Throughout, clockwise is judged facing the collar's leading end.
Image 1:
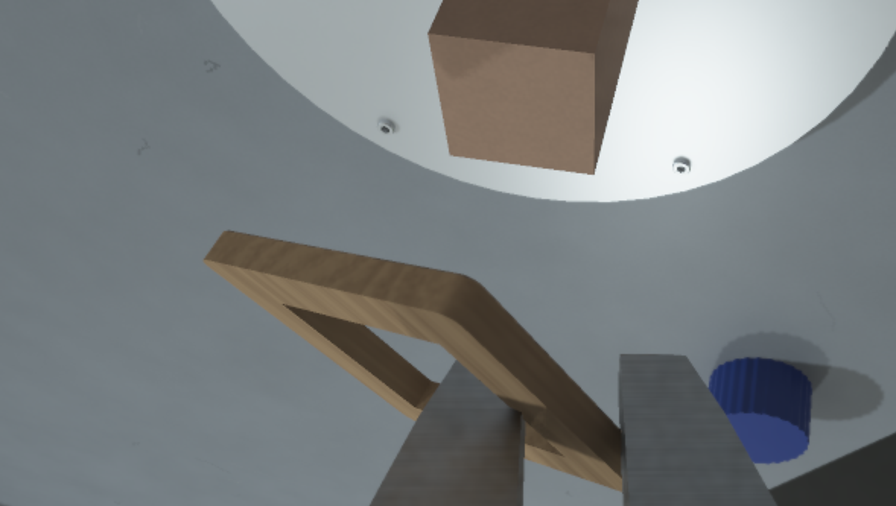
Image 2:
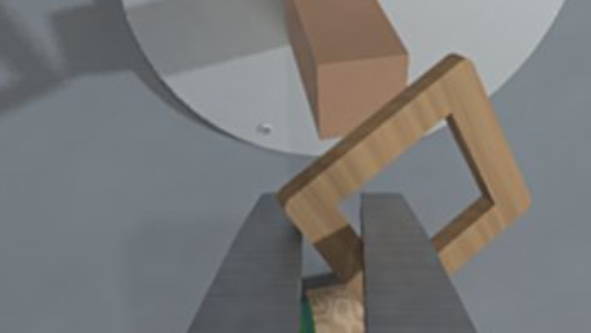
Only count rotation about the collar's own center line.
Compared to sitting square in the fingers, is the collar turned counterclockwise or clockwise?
clockwise
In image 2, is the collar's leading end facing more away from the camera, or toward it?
away
